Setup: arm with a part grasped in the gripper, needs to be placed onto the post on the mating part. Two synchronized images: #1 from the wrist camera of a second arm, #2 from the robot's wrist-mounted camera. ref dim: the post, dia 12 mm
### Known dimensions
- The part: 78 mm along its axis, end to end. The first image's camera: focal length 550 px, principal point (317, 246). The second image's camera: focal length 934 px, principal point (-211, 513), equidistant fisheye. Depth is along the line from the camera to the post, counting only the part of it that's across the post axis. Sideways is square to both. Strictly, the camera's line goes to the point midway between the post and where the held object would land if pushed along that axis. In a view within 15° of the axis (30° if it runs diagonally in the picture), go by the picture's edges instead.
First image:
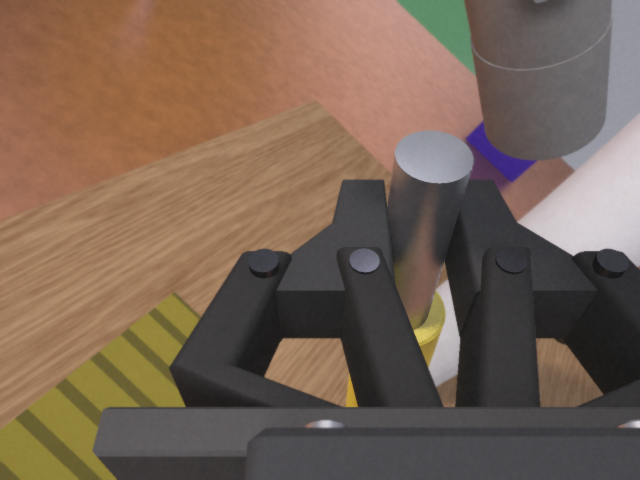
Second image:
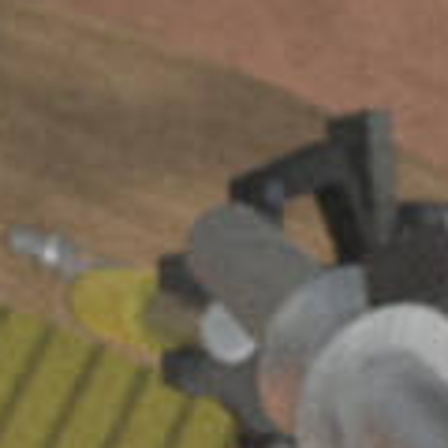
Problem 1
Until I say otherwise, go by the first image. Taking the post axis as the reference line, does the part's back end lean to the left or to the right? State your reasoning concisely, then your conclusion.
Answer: Leading end at (542, 119)
10 mm back along its center line: (540, 65)
If it were straight, that would be at (566, 59)
The difference has a component of 23.9 px to the left
At about 7.78 px/mm, that's 23.9 / 7.78 = 3.1 mm
Its back end leans asin(3.1 / 10) = 18° that way, so its leading end points to the right
Answer: left
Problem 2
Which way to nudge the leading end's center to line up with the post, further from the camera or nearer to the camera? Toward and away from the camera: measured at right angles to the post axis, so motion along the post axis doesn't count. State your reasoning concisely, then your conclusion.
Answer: The first image: leading end at (542, 119), post at (434, 155)
The second image: leading end at (225, 245), post at (231, 329)
Let g be the gap along the axis, d the offset away from the first image's camera, and s the offset to the right in the first image
s ≈ 13.7 mm
In the first image it looks 8.0 mm out along the axis: 0.76 g + 0.65 d - 0.07 s = 8.0
In the second image it looks -3.8 mm out along the axis: 0.37 g - 0.92 d + 0.12 s = -3.8
Solving: g = 5.0 mm, d = 7.9 mm
Answer: nearer
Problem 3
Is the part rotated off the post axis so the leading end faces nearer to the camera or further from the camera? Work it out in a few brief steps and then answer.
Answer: If it were straight, the part would be seen about 55° from end-on
It's seen about 46° from end-on
Its back end leans 55 - 46 = 9° nearer to the camera, so its leading end points further from the camera
Answer: further
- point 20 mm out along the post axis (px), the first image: (460, 34)
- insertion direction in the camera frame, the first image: [0.00, 0.63, 0.78]
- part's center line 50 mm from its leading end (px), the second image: (360, 376)
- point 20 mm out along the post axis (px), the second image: (272, 340)
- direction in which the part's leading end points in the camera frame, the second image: [0.01, -0.58, 0.81]
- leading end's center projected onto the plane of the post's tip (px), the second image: (216, 245)
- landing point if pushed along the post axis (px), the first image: (532, 145)
